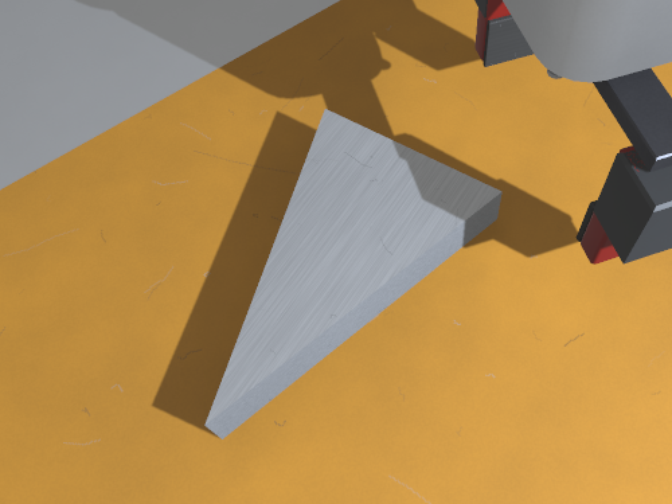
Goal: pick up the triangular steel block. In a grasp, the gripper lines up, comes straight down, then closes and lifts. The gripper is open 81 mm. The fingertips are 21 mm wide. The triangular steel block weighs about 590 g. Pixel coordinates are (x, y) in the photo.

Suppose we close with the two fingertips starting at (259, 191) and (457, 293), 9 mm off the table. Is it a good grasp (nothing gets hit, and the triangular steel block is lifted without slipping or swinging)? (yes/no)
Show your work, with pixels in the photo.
Way in: clear.
The fingers overlap it by 9 mm from their tips.
Width at the pads: 55 mm
Once gripped, the pads press on it about 20° from head-on.
Weight: about 590 g
Center of mass: (354, 240), 1 mm horizontally from the middle of where it's gripped
The pads can hold that.
Answer: yes
